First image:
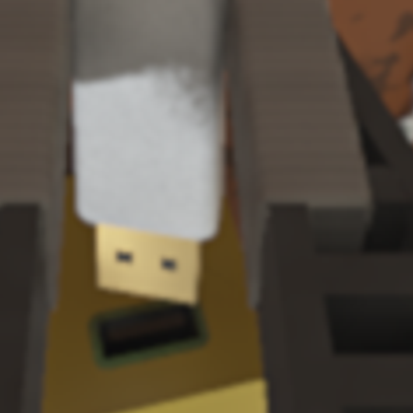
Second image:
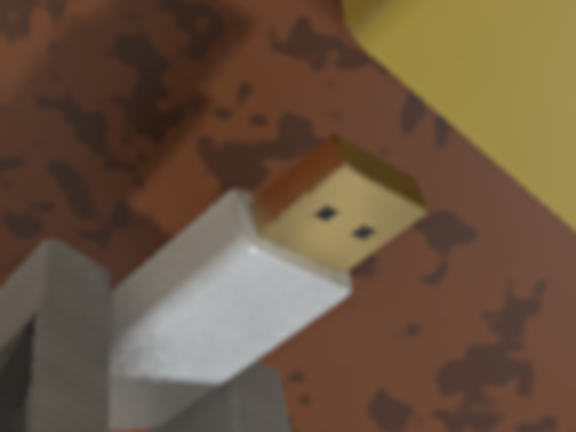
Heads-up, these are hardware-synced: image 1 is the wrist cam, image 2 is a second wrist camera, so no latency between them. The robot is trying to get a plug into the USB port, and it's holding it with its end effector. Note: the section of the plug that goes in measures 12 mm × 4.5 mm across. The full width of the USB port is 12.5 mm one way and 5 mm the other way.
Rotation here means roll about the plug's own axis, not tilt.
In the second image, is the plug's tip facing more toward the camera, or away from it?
toward

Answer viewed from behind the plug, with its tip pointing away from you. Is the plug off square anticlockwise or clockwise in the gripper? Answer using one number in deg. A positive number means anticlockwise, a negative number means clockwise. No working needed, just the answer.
-11.2

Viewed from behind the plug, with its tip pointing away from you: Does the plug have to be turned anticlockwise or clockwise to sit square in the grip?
anticlockwise

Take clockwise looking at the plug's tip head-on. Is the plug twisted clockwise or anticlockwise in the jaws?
anticlockwise
